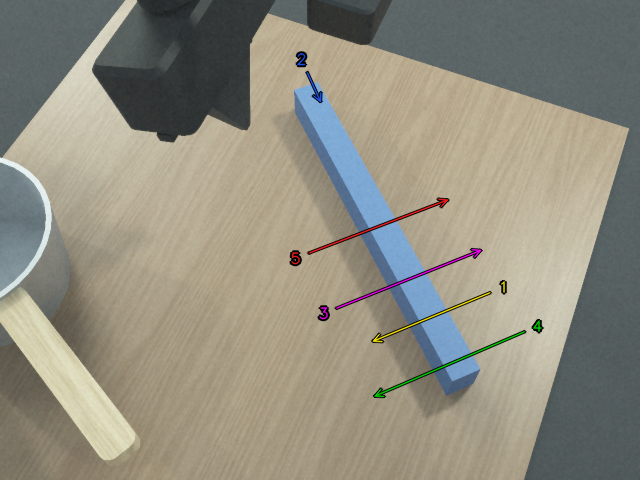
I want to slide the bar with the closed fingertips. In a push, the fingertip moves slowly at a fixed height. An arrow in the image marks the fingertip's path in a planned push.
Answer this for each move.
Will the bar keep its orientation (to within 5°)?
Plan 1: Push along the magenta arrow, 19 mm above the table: No
